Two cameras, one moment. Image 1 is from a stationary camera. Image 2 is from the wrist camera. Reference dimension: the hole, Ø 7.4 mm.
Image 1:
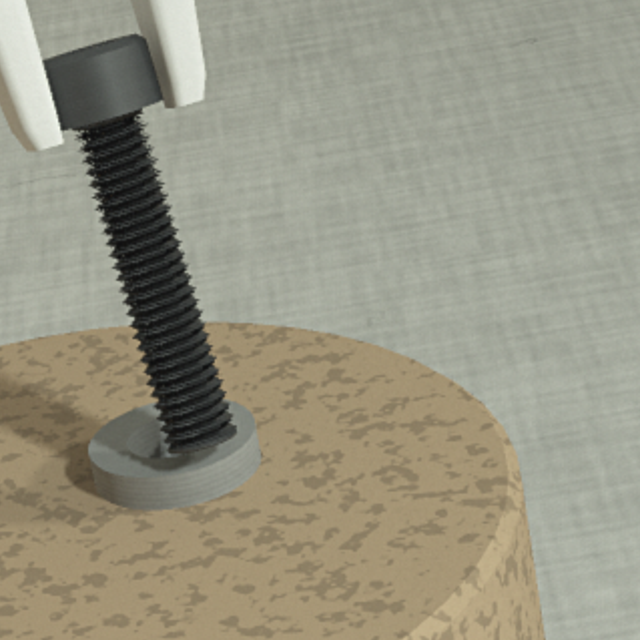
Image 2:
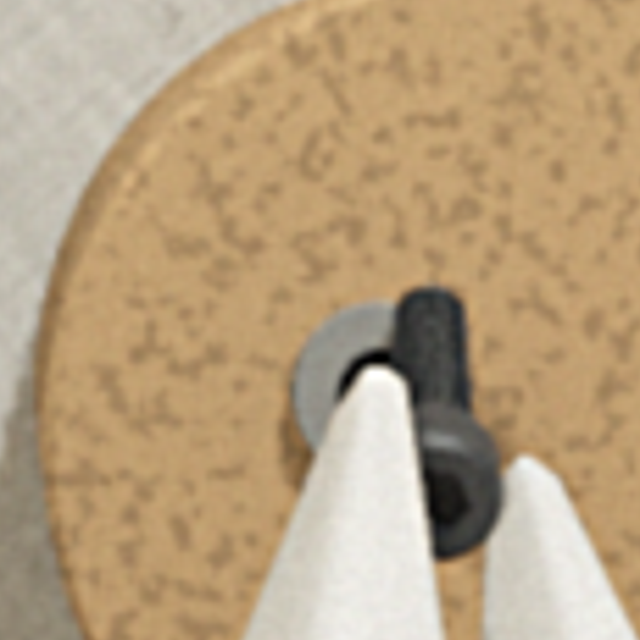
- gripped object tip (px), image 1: [202, 443]
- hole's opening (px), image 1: [171, 436]
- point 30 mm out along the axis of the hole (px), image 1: [103, 94]
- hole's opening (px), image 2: [384, 394]
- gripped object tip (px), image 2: [430, 318]
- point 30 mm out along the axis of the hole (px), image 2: [452, 457]
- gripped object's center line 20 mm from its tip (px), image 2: [431, 424]
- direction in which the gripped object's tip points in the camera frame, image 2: [0.03, -0.29, 0.96]
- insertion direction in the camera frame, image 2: [-0.14, -0.02, 0.99]
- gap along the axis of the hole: 2.0 mm
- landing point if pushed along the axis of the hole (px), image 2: [425, 315]
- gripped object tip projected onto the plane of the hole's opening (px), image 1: [207, 465]
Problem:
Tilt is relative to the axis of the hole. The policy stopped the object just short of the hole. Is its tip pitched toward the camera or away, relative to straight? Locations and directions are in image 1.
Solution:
Its tip is pitched toward the camera.
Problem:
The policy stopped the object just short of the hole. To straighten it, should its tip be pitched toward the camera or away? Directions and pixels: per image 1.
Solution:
Its tip should be pitched away from the camera.
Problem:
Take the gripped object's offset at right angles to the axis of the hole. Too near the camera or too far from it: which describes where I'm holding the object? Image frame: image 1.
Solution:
Too near the camera.
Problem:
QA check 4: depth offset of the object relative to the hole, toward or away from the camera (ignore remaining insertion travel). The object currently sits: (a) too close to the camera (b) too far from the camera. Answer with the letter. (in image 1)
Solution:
a
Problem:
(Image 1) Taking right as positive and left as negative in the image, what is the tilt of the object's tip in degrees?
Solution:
5°
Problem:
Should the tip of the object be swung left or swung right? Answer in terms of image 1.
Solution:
It should be swung left.
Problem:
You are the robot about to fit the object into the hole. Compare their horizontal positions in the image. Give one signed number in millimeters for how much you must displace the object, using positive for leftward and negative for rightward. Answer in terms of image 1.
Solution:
+2.3 mm
